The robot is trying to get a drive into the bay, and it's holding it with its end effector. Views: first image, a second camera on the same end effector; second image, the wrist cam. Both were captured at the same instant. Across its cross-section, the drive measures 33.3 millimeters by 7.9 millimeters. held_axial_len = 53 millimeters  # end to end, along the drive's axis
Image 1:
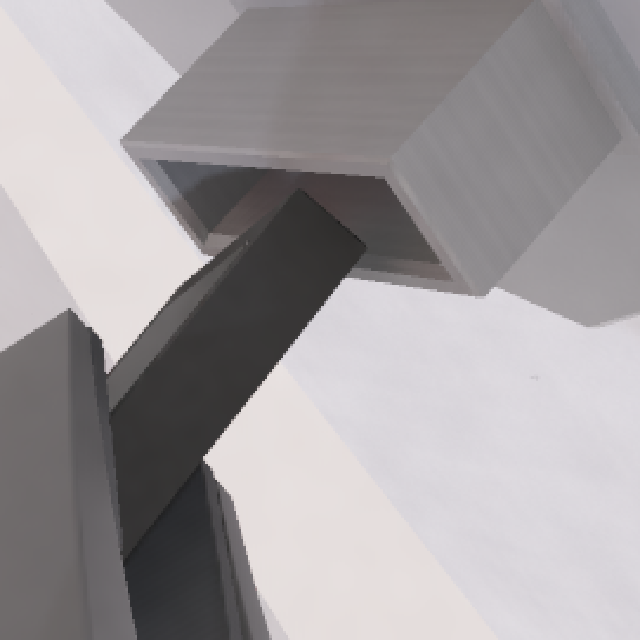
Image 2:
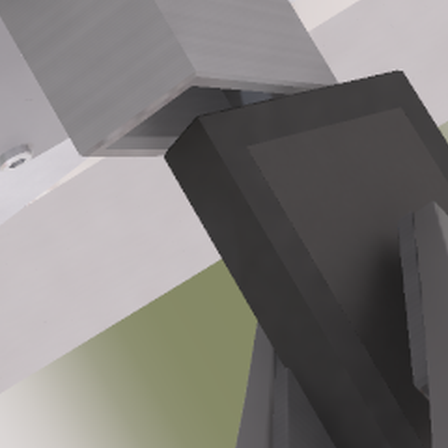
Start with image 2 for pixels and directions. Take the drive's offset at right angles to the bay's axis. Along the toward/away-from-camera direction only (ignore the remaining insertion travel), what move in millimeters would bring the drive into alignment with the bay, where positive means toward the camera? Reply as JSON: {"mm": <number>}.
{"mm": 3.3}
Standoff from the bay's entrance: 0.0017 m
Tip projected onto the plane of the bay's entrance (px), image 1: (279, 253)
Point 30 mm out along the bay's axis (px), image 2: (360, 350)
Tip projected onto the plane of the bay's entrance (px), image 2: (280, 96)
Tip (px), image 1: (267, 265)
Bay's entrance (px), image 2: (224, 120)

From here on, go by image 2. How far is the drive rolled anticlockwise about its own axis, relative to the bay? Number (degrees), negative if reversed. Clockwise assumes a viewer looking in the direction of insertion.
25
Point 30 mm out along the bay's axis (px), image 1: (63, 455)

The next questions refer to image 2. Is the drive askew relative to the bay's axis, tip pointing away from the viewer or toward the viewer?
Away

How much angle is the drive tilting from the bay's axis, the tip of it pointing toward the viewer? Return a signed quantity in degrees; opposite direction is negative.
-4
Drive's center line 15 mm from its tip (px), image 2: (353, 218)

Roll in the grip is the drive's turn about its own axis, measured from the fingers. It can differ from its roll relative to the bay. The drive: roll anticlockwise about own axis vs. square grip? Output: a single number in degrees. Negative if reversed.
25
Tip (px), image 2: (287, 108)
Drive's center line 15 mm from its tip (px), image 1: (173, 383)
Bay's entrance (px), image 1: (284, 215)
